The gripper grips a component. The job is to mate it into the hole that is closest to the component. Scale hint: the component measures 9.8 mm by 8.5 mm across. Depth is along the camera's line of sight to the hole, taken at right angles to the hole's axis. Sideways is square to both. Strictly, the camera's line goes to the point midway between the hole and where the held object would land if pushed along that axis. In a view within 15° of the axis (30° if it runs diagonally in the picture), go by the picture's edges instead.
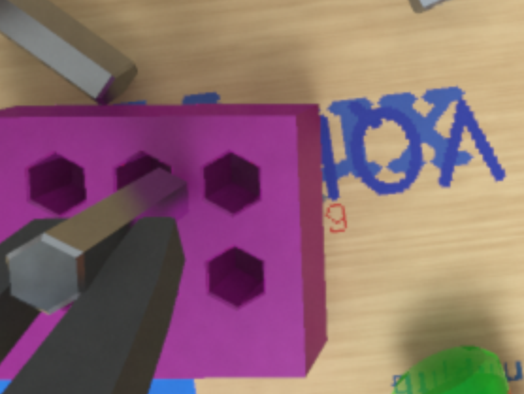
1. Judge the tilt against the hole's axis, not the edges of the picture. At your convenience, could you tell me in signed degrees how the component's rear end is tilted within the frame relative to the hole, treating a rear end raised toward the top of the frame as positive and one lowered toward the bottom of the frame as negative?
-2°

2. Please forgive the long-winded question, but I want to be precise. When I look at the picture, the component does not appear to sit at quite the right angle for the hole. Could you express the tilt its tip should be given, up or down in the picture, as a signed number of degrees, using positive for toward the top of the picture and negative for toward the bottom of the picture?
-2°

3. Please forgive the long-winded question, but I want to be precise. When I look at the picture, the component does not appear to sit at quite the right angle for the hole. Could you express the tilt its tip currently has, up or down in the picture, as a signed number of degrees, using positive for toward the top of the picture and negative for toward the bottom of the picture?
+2°

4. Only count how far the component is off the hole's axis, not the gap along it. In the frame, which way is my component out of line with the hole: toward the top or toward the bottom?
bottom

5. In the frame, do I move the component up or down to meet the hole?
up

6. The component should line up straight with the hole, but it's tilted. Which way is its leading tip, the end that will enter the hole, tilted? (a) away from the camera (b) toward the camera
a

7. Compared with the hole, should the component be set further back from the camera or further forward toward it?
Further back

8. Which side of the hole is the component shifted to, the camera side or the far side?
The camera side, 2.8 mm.

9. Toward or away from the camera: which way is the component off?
Toward the camera
